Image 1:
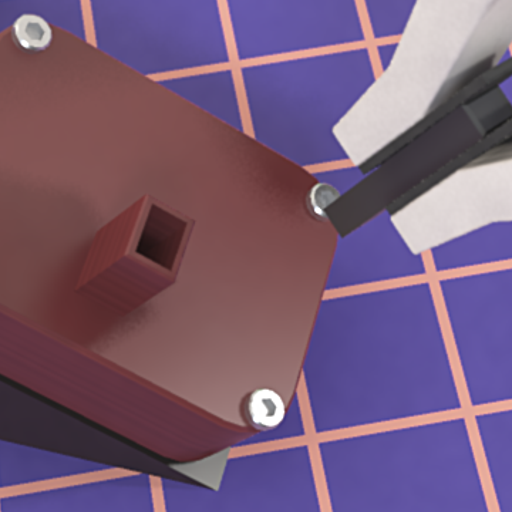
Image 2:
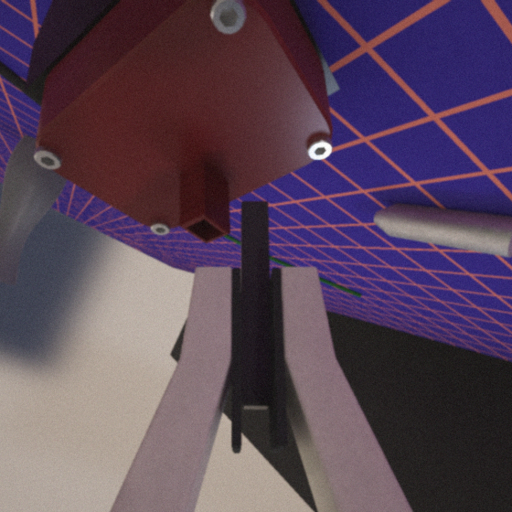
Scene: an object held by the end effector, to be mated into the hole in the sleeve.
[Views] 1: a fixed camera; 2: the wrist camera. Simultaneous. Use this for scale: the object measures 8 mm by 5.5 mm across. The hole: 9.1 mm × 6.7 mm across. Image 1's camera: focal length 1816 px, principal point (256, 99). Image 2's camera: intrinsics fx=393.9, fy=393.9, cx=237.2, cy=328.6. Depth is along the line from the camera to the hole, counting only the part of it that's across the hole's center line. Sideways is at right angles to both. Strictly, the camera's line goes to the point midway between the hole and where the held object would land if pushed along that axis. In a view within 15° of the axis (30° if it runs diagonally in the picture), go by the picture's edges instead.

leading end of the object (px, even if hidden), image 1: (347, 214)
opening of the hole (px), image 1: (161, 237)
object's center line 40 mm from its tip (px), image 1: (484, 114)
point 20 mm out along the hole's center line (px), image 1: (224, 192)
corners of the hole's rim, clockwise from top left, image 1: (152, 203), (187, 222), (171, 271), (134, 251)
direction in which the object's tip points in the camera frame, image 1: [-0.44, 0.40, 0.80]
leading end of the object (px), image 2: (254, 210)
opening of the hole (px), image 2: (205, 230)
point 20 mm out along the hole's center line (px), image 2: (206, 295)
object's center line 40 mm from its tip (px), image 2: (255, 396)
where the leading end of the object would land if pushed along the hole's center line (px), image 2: (251, 167)
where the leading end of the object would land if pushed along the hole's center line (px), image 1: (309, 238)

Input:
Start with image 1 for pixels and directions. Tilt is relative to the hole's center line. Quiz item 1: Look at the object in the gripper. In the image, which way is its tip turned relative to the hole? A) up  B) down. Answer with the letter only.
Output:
B

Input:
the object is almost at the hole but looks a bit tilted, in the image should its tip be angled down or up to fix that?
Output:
its tip should be angled up.

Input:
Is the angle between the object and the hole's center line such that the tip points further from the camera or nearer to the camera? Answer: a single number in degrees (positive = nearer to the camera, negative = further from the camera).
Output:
-3

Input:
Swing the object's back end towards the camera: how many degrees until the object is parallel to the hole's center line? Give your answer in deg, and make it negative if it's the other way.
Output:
-3

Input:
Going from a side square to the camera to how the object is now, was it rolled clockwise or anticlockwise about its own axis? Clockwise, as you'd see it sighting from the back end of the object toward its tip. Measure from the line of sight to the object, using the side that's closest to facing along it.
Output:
clockwise

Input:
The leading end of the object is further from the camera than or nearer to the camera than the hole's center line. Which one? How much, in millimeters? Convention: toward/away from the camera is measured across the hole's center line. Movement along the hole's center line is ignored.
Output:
further, 24.3 mm

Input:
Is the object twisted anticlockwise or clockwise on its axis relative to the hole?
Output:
clockwise

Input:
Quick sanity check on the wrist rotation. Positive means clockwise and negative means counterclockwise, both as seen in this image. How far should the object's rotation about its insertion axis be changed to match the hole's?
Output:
-35°

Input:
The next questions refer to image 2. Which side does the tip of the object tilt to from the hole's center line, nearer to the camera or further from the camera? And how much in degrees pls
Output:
nearer, 3°

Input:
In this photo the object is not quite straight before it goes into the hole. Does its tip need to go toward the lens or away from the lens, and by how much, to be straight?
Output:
Away from the lens, 3°

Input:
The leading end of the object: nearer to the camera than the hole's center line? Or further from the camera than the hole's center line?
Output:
nearer

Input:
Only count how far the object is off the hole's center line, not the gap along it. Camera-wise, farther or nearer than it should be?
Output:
Nearer
